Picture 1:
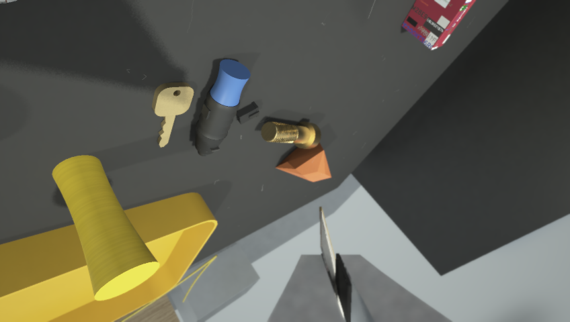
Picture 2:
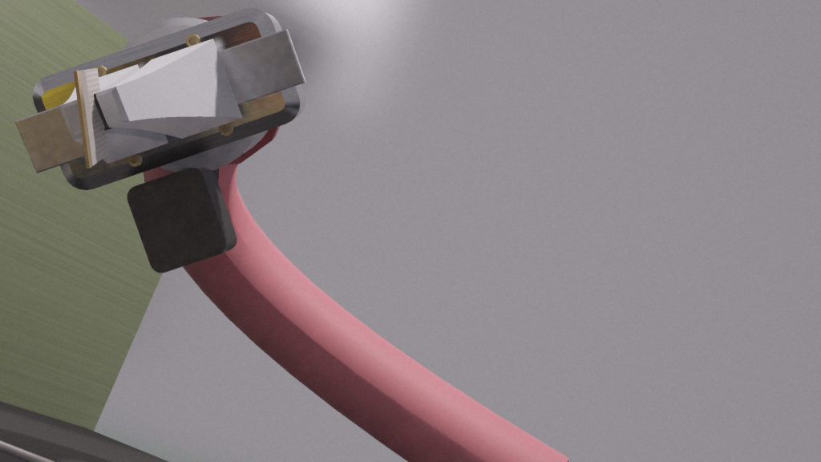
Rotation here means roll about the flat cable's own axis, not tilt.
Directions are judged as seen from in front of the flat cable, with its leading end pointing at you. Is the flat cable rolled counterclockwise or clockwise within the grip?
Clockwise
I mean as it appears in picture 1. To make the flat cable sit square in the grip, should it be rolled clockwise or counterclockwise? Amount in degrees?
Clockwise, 16°
